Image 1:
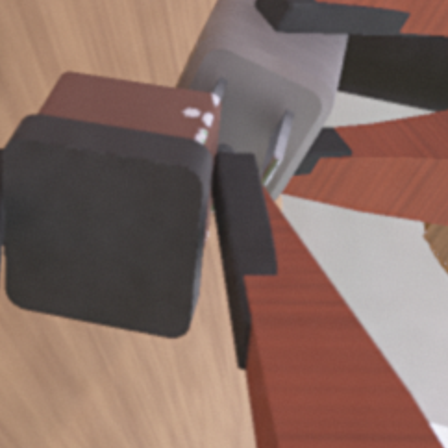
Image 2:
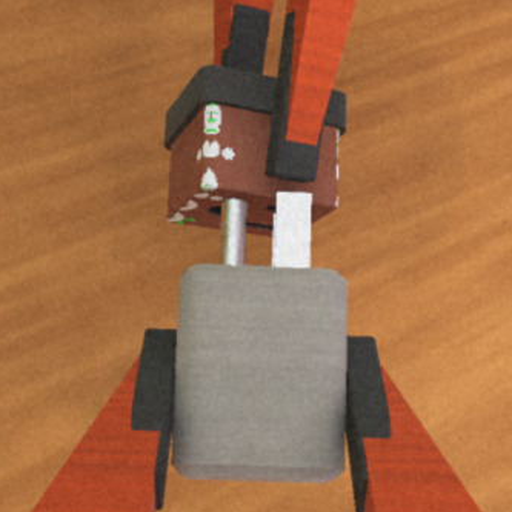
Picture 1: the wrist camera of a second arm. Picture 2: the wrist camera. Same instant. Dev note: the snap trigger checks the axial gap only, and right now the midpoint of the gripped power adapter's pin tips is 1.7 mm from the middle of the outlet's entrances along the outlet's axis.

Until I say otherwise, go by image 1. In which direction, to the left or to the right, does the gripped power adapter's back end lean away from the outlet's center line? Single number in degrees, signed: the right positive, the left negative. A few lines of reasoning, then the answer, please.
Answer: Tip at (221, 176)
50 mm back along its center line: (266, 43)
If it were straight, that would be at (264, 42)
The difference has a component of 2.6 px to the right
At about 4.99 px/mm, that's 2.6 / 4.99 = 0.5 mm
Its back end leans asin(0.5 / 50) = 1° that way, so its tip points to the left
So: 1

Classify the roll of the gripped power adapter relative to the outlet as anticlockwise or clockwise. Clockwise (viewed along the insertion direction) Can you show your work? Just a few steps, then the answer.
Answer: Across its tip, its midline runs from (182, 157) to (260, 196)
Matched to the outlet, that would run from (179, 169) to (264, 184)
So it's rolled about 20° anticlockwise
So: anticlockwise
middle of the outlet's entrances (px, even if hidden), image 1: (136, 157)
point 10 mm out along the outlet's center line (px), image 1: (149, 126)
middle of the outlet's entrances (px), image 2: (249, 215)
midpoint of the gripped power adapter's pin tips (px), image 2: (265, 202)
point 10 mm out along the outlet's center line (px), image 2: (247, 261)
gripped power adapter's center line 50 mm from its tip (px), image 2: (256, 464)
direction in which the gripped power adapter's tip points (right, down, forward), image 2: [0.03, -0.98, 0.19]
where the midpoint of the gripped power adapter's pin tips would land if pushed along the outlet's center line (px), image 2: (265, 193)
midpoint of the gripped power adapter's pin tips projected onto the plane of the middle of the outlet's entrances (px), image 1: (219, 182)
